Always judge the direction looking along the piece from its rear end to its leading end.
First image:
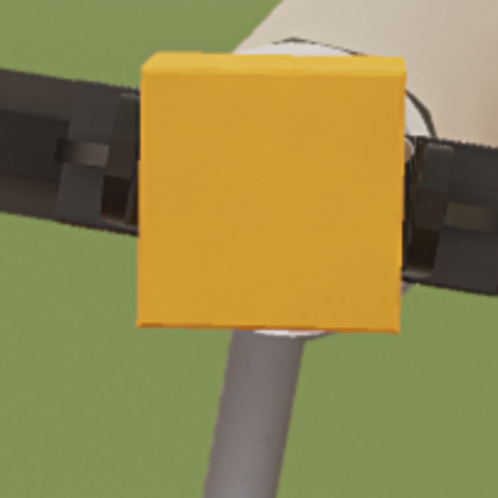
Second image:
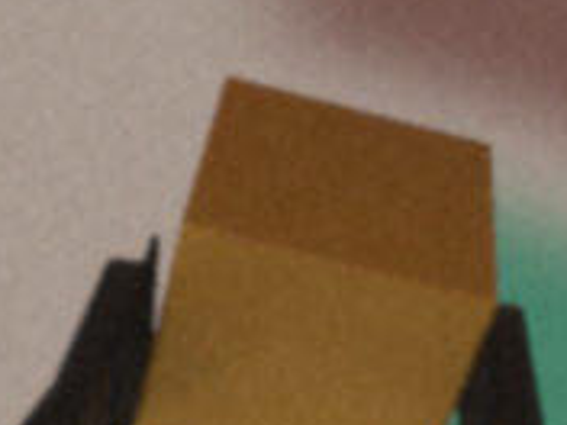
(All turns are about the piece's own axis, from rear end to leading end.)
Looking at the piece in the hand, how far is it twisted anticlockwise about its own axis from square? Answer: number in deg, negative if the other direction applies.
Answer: -8
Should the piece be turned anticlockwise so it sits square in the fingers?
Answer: Yes
